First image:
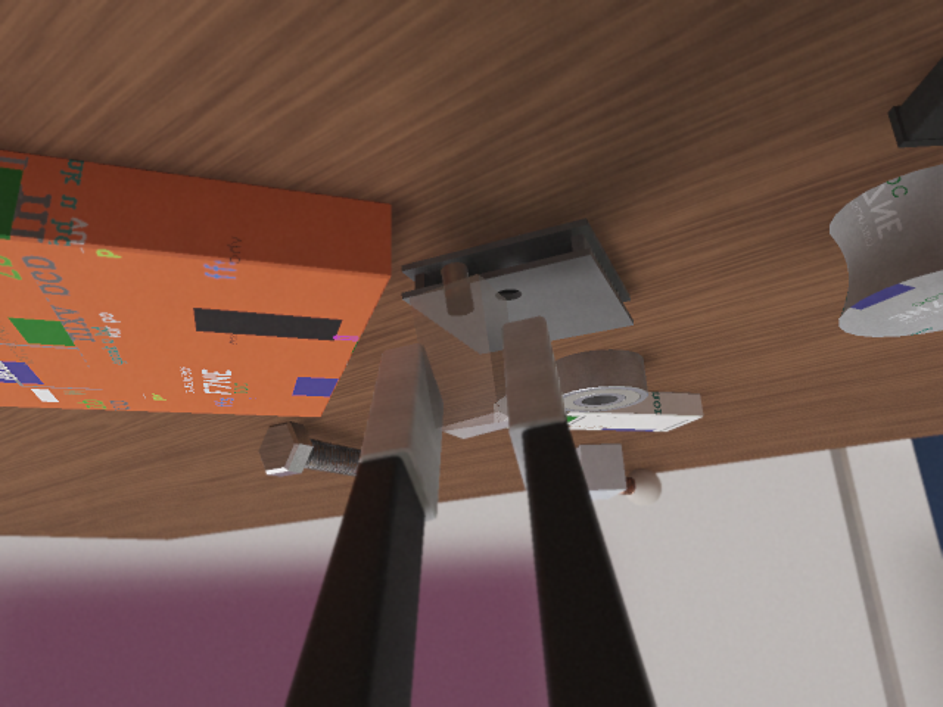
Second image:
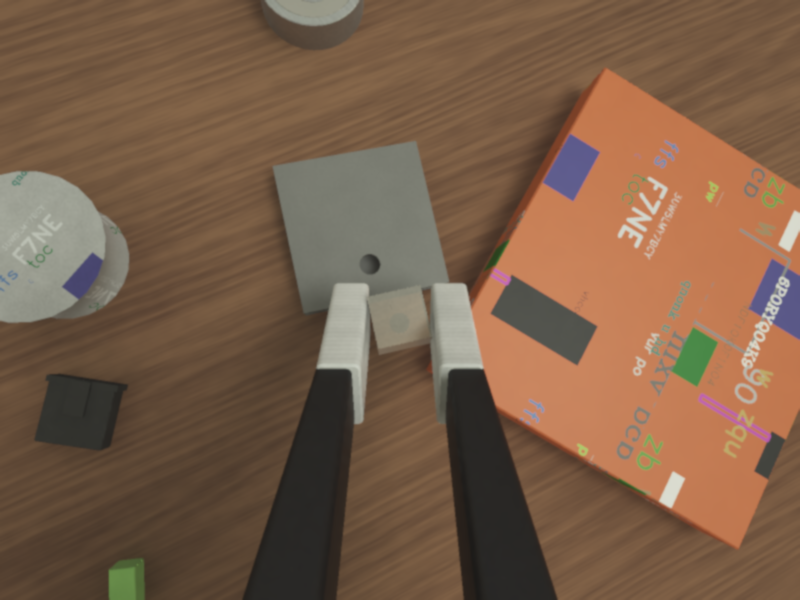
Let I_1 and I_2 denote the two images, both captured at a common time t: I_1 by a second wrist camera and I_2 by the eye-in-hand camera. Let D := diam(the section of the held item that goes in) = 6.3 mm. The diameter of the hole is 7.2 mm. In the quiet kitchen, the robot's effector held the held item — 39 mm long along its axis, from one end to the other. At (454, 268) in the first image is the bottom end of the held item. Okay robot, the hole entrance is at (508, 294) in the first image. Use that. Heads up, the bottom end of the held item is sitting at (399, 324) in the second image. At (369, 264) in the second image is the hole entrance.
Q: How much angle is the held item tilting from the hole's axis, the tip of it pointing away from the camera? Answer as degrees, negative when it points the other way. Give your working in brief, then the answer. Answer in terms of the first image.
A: If it were straight, the held item would be seen about 63° from end-on
It's seen about 62° from end-on
Its back end leans 63 - 62 = 1° closer to the camera, so its tip points farther from the camera
Final answer: 1
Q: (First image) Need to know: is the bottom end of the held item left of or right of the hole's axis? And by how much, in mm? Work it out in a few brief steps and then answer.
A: Tip at (454, 268), hole at (508, 294)
Gap along the axis ≈ 0.8 mm
Pushed straight in, it lands at (453, 265)
Its miss has a component of 52.7 px left
Scale that way ≈ 3.98 px/mm
Offset = 52.7 / 3.98 = 13.2 mm
Final answer: left, 13.2 mm
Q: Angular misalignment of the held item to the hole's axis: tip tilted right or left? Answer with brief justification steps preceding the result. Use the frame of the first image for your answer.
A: Tip at (454, 268)
30 mm back along its center line: (473, 387)
If it were straight, that would be at (459, 389)
The difference has a component of 14.7 px right
At about 4.49 px/mm, that's 14.7 / 4.49 = 3.3 mm
Its back end leans asin(3.3 / 30) = 6° that way, so its tip points left
Final answer: left
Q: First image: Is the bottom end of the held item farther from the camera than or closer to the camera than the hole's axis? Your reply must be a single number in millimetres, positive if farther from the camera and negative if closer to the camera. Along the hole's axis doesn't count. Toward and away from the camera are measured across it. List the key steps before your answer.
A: Tip at (454, 268), hole at (508, 294)
Gap along the axis ≈ 0.8 mm
Pushed straight in, it lands at (453, 265)
Its miss has a component of 32.2 px closer to the camera
Scale that way ≈ 1.71 px/mm
Offset = 32.2 / 1.71 = 18.8 mm
Final answer: -18.8
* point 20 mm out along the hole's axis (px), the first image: (513, 366)
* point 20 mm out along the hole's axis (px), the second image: (373, 252)
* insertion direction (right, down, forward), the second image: [-0.11, 0.11, 0.99]
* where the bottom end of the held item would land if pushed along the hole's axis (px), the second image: (399, 324)
